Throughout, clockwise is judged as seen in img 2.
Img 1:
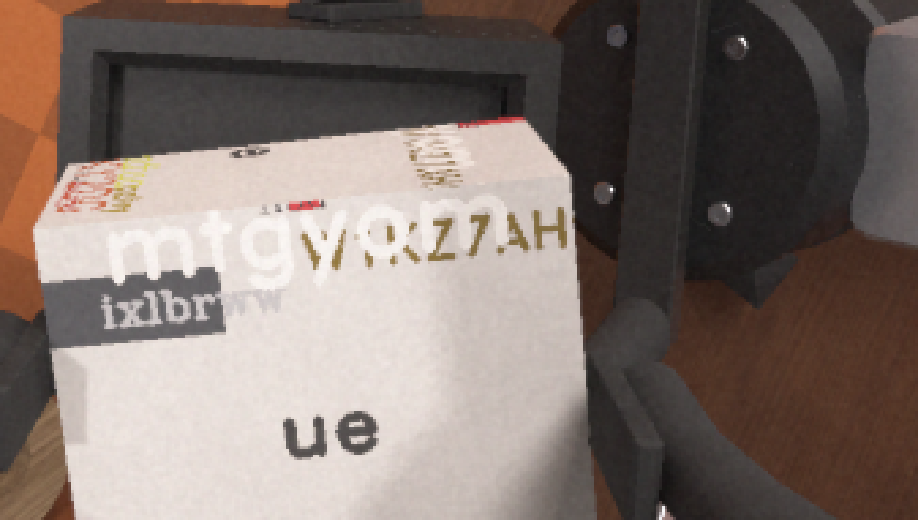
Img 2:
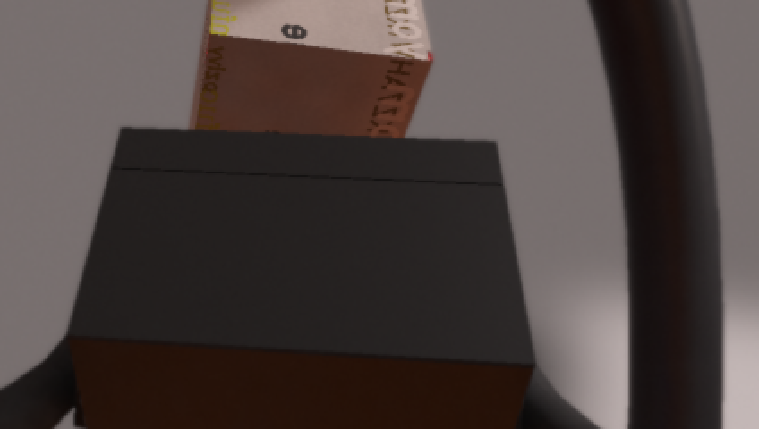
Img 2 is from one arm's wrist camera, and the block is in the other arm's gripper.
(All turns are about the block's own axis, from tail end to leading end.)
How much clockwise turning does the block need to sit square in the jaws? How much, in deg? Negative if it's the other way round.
-9

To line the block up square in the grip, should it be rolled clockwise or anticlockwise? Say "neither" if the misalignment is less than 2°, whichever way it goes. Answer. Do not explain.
anticlockwise
